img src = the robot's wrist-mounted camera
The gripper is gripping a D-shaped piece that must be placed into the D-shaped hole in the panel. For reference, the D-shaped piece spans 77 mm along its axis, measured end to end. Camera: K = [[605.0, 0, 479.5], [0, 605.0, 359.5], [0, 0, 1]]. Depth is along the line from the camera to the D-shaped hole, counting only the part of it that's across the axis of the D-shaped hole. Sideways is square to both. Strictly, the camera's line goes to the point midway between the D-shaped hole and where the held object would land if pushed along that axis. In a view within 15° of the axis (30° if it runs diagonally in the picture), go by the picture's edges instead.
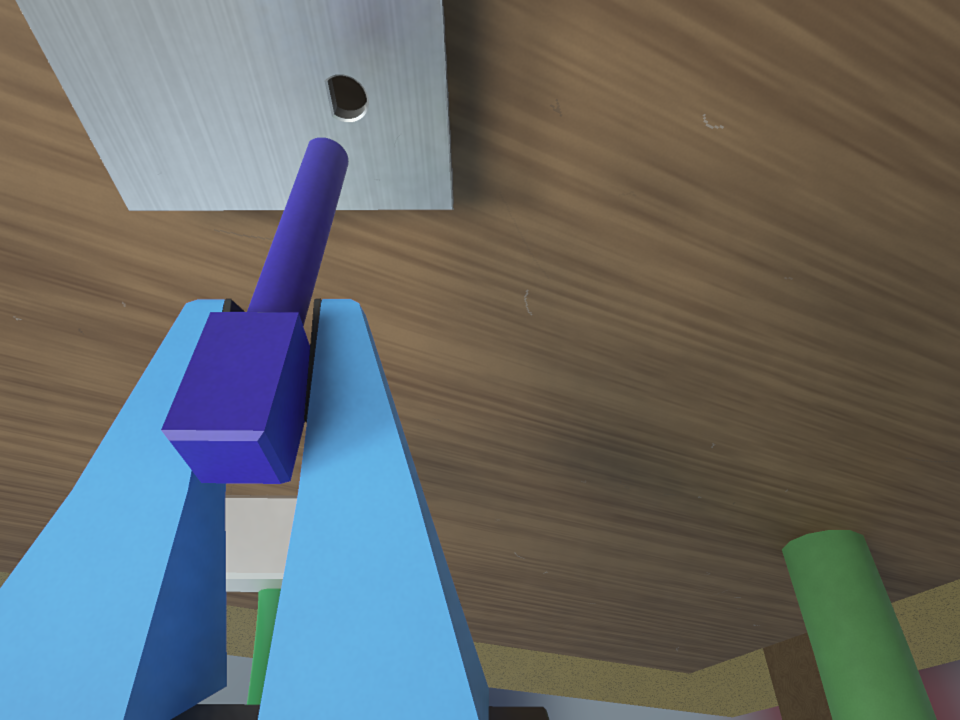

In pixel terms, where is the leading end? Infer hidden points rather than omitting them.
[326, 157]
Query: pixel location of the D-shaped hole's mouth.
[344, 98]
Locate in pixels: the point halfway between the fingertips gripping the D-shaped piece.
[278, 304]
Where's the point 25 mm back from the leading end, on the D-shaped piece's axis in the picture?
[303, 228]
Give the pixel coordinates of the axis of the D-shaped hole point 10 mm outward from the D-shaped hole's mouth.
[337, 118]
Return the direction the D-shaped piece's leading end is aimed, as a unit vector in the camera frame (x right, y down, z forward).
[0.02, -0.77, 0.64]
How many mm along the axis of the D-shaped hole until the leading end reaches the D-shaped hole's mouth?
29.3 mm
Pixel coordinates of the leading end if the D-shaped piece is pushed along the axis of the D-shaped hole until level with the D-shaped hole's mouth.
[346, 95]
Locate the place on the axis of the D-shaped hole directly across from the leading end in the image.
[323, 161]
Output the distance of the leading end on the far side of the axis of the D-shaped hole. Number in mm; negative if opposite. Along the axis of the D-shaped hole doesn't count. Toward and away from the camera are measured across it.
-1.1
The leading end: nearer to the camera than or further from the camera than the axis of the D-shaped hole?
nearer
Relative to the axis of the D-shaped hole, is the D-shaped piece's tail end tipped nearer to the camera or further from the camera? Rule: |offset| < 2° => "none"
none
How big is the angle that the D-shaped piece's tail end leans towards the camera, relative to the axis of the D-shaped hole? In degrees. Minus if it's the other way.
-1
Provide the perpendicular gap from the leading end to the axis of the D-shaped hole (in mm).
1.2
